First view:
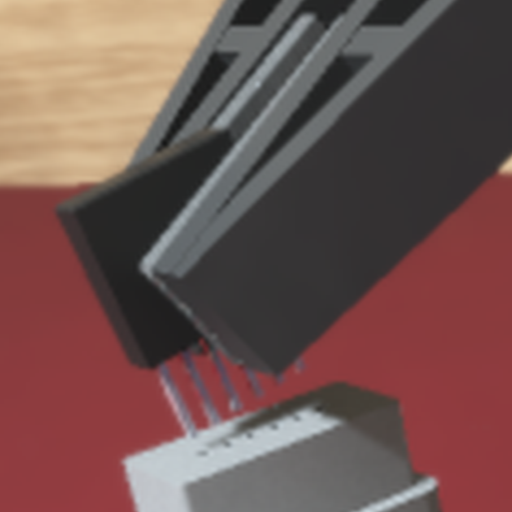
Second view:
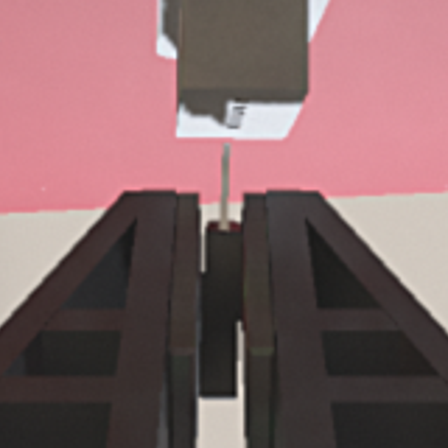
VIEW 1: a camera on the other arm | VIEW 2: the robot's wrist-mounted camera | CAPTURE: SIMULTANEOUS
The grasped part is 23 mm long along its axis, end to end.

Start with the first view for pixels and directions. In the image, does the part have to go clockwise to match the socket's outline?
Yes.
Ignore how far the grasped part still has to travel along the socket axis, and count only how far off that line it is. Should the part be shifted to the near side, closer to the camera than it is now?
Yes
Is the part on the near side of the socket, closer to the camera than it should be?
No
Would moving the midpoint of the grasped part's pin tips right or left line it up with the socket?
right
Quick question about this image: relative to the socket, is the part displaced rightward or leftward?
It's displaced leftward.
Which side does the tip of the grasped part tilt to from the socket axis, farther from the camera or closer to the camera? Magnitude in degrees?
3 degrees farther
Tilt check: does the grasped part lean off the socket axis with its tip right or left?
right
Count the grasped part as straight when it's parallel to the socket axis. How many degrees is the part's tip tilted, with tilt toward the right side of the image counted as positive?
10°
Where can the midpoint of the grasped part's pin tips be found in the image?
(248, 402)
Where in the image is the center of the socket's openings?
(263, 430)
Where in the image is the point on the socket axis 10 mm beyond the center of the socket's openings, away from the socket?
(239, 326)
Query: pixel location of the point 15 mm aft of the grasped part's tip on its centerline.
(180, 252)
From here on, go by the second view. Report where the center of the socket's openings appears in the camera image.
(237, 115)
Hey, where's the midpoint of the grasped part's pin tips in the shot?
(226, 143)
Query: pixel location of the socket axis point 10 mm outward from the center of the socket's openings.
(237, 219)
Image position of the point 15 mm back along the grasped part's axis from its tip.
(220, 300)
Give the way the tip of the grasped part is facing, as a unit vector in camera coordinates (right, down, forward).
[0.03, -1.00, -0.04]
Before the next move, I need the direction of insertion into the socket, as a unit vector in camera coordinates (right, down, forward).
[0.00, -0.99, 0.14]
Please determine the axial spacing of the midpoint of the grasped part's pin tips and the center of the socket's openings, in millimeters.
3
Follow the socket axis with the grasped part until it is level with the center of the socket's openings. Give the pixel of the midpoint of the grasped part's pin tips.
(226, 115)
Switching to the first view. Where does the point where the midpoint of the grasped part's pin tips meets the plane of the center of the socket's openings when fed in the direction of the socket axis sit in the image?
(254, 429)
